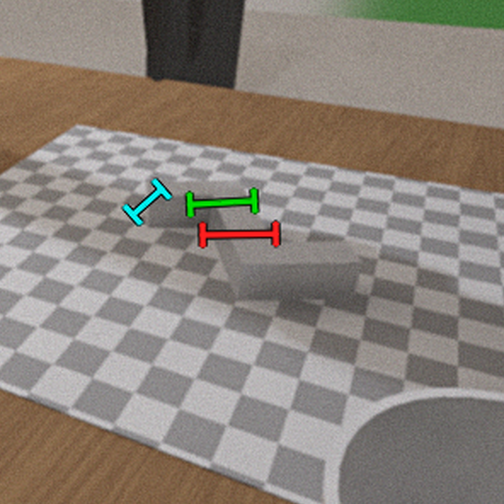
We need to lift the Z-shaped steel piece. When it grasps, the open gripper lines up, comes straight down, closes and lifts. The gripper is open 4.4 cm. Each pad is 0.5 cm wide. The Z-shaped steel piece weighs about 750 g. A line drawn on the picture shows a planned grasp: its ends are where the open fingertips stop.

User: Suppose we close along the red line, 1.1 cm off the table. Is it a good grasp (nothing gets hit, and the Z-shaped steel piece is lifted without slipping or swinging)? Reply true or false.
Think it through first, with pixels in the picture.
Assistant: Open fingertips: (202, 235) and (275, 233)
Way in: clear.
The fingers overlap it by 1.2 cm from their tips.
Width at the pads: 2.1 cm
Once gripped, the pads press on it head-on.
Weight: about 750 g
Center of mass: (238, 234), 0.1 cm horizontally from the middle of where it's gripped
The pads can hold that.
Answer: true
